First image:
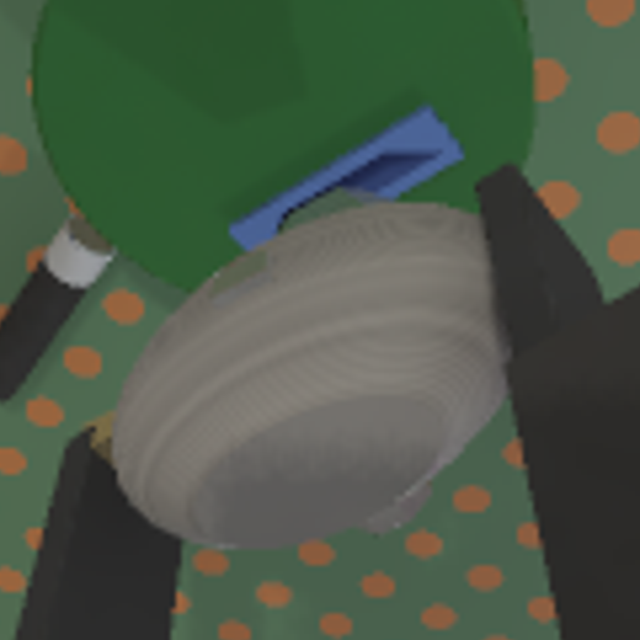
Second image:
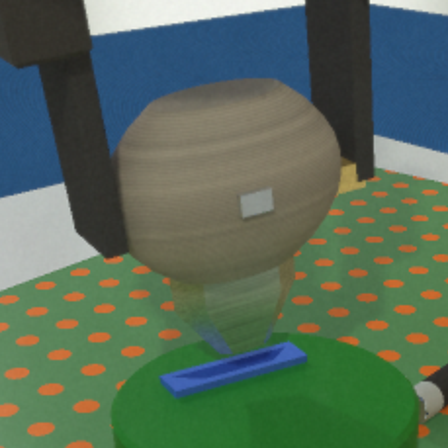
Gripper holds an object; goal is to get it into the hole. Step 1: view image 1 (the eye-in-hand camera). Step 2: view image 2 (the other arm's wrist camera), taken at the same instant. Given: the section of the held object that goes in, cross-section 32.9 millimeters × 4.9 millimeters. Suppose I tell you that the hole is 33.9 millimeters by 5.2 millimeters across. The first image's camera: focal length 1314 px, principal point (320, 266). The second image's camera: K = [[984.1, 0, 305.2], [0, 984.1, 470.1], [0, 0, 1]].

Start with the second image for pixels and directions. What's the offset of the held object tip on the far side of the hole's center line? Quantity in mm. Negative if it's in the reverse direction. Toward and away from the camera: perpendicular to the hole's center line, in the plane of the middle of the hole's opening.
-2.1

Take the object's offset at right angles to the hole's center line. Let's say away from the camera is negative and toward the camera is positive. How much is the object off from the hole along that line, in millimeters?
+2.1 mm
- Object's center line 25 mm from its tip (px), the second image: (235, 257)

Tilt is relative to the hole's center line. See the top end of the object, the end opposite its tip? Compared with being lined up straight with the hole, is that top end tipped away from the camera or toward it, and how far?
Toward the camera, 3.8 degrees.
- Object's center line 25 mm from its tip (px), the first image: (317, 292)
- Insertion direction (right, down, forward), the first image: [0.06, -0.57, 0.82]

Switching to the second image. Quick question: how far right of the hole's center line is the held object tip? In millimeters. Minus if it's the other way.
3.2

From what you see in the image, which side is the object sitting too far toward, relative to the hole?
The right
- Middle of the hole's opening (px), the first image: (343, 194)
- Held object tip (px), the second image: (246, 347)
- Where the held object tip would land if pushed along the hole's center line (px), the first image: (320, 185)
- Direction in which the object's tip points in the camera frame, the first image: [0.00, -0.51, 0.86]
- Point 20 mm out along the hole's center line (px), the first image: (336, 268)
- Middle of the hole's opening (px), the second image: (234, 365)

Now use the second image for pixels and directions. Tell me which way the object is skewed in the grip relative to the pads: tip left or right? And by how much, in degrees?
0.0°
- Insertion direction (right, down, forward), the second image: [0.00, 0.84, 0.55]
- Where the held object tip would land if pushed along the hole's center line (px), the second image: (247, 368)
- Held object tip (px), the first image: (317, 205)

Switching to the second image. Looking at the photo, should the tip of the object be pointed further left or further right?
It should be pointed further left.
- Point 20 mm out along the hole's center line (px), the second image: (231, 293)
